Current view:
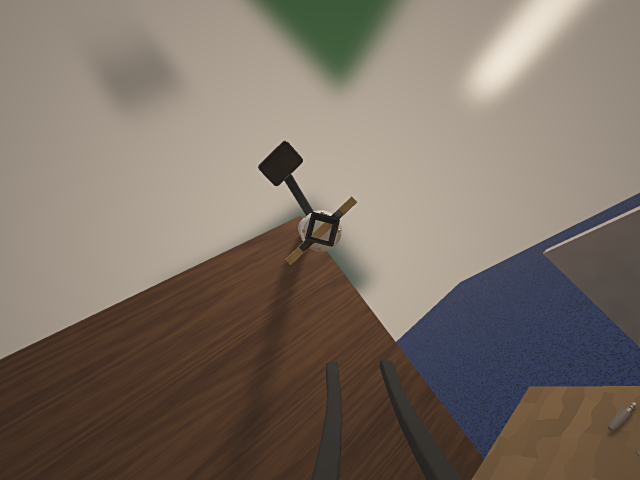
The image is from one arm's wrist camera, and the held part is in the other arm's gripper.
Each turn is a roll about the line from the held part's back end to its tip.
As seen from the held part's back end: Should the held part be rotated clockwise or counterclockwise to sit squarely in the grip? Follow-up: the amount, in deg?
counterclockwise, 32°
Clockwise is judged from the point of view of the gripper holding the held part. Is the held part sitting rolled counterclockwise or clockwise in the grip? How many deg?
clockwise, 32°
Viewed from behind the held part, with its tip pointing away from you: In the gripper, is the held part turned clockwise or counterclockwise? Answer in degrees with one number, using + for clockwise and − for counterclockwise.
32
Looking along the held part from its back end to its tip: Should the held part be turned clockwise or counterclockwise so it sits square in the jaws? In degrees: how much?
counterclockwise, 32°
